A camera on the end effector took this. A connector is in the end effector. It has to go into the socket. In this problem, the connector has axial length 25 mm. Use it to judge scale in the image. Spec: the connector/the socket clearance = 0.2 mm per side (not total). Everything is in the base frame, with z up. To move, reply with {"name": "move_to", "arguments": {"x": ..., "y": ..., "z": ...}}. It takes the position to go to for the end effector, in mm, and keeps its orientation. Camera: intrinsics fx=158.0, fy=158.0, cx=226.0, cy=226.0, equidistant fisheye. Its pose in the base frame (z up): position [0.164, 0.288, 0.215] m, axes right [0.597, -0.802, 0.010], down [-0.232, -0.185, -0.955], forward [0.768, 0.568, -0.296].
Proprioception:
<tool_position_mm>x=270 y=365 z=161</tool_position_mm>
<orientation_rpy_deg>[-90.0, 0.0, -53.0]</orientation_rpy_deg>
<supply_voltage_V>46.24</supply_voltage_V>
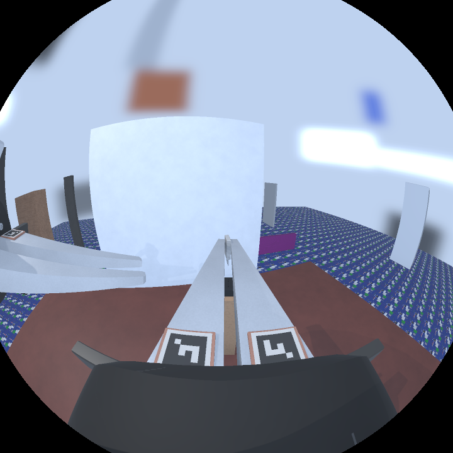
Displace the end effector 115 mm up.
{"name": "move_to", "arguments": {"x": 270, "y": 365, "z": 276}}
